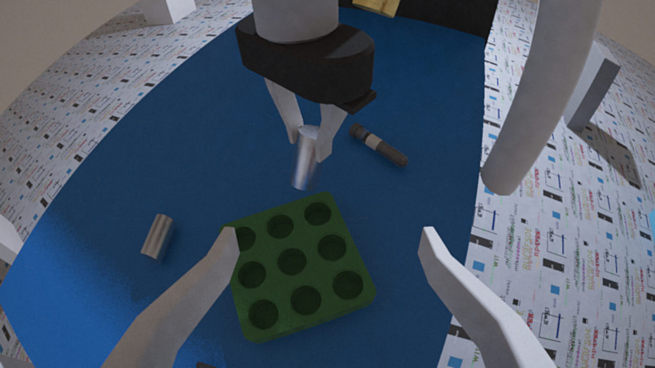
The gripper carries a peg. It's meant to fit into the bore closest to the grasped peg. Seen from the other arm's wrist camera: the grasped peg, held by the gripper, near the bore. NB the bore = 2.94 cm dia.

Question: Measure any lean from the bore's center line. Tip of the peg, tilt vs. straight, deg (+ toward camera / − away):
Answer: 18°

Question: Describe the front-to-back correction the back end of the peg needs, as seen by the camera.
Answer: Leaning toward the camera

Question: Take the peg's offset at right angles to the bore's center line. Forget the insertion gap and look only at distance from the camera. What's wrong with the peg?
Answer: Too far from the camera.

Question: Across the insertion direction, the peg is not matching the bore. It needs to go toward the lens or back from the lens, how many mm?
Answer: Toward the lens, 10.3 mm.

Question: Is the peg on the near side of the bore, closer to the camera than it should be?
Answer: No

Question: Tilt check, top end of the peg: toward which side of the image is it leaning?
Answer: Right

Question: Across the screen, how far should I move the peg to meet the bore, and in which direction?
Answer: 9.2 mm to the right
